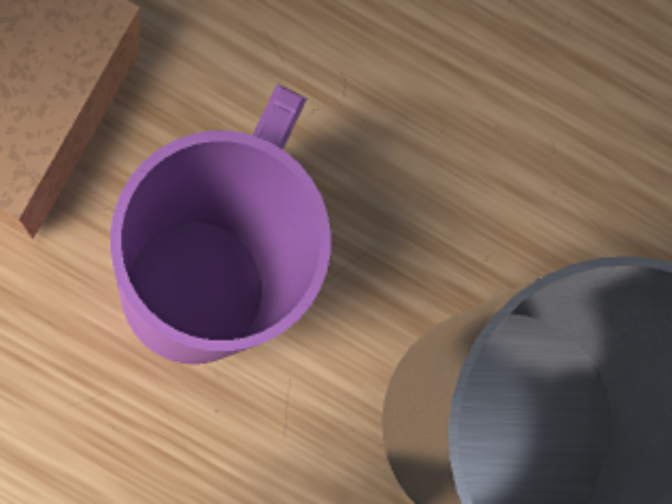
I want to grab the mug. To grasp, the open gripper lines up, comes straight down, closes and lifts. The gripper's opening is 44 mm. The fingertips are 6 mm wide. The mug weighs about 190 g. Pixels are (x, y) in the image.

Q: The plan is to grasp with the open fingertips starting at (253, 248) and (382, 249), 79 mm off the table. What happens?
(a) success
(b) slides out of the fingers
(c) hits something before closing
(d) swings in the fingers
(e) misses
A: a
